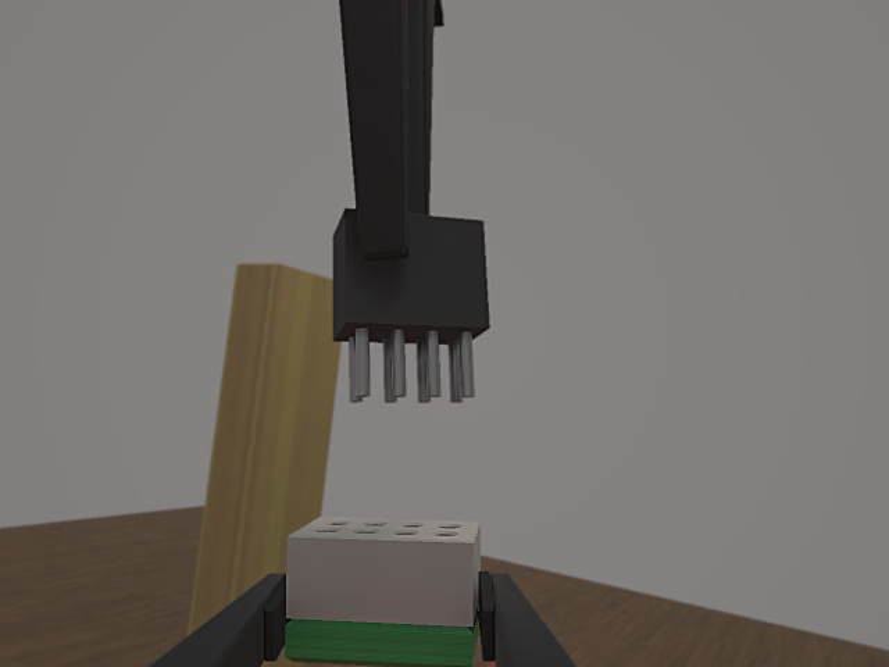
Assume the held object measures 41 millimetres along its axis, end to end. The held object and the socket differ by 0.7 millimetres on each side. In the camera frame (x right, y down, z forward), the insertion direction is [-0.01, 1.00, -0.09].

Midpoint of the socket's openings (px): (389, 527)
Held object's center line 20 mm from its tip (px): (409, 313)
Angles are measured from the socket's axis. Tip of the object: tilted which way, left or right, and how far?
2° to the right
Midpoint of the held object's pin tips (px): (412, 399)
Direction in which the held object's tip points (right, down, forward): [0.04, 0.97, -0.24]
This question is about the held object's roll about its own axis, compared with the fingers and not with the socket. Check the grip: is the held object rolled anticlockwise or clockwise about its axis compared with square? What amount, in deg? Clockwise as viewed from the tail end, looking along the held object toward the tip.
25 deg anticlockwise
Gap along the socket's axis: 26.5 mm
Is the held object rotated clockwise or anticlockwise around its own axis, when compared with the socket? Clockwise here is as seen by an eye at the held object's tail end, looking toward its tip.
Anticlockwise
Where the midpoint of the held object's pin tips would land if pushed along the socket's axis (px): (410, 518)
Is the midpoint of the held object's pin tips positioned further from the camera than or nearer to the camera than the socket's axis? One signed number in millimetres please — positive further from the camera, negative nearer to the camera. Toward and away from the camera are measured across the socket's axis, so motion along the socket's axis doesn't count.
10.5
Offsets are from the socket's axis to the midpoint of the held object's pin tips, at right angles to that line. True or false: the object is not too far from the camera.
False
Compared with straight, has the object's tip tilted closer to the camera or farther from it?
Closer to the camera.
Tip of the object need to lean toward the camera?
No
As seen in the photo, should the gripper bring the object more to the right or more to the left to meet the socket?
It should bring it more to the left.
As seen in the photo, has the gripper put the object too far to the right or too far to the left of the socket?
It has put it too far to the right.
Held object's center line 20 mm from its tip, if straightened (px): (413, 311)
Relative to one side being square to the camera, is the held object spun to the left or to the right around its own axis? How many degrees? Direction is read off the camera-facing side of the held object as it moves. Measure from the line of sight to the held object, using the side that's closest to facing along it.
15 deg right
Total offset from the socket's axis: 11.4 mm
